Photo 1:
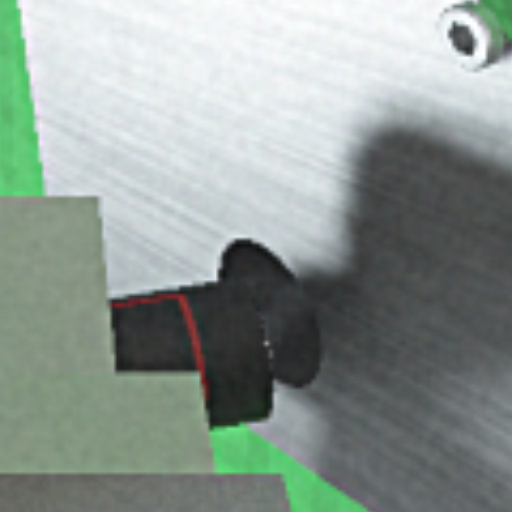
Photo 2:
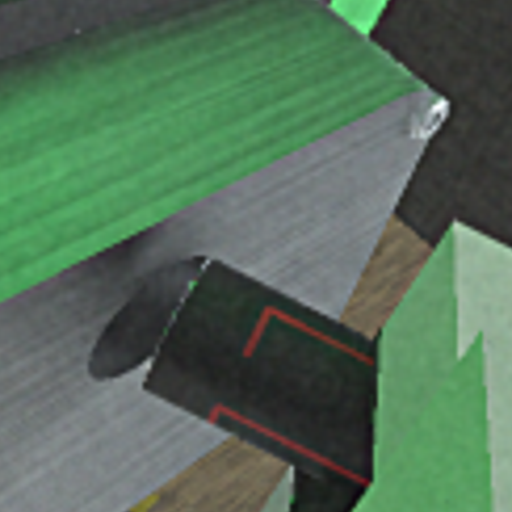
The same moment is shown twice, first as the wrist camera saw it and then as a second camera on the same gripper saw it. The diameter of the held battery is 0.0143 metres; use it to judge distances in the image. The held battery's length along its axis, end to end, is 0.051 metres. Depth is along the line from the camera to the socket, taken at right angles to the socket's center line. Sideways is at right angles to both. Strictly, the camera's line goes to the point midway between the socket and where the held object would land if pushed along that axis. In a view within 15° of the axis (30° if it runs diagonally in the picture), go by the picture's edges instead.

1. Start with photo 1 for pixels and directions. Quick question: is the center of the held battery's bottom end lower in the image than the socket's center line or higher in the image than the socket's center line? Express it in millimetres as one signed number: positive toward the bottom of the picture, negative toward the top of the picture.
2.4
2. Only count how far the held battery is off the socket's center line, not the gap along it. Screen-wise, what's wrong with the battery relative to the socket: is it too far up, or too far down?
It's too far down on the screen.
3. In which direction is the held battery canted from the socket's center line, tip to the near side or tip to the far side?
Near side
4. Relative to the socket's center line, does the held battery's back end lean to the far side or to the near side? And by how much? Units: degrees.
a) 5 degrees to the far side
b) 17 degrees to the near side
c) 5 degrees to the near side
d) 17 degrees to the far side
d
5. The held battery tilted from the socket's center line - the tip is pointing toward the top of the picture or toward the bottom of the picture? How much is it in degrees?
Down, 16 degrees
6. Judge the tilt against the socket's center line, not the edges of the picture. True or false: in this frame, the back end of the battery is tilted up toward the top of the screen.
True
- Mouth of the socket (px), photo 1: (267, 312)
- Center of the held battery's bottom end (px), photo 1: (253, 347)
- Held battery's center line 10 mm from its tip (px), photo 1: (163, 362)
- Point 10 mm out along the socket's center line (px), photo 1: (196, 349)
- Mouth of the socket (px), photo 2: (152, 318)
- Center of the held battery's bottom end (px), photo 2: (175, 321)
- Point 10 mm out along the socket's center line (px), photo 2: (221, 386)
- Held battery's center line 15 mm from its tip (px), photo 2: (312, 391)
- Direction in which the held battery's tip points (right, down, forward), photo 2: [-0.89, -0.46, -0.03]
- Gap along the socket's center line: 2.8 mm
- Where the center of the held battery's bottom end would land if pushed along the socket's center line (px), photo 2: (156, 302)
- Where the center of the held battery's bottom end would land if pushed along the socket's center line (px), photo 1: (272, 336)
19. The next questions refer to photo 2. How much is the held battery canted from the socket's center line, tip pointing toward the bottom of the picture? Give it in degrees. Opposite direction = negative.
17
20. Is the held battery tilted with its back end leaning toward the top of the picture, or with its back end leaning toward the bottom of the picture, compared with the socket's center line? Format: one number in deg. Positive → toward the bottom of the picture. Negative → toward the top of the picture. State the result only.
-17
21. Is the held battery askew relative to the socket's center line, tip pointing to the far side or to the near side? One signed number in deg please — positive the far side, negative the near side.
-17
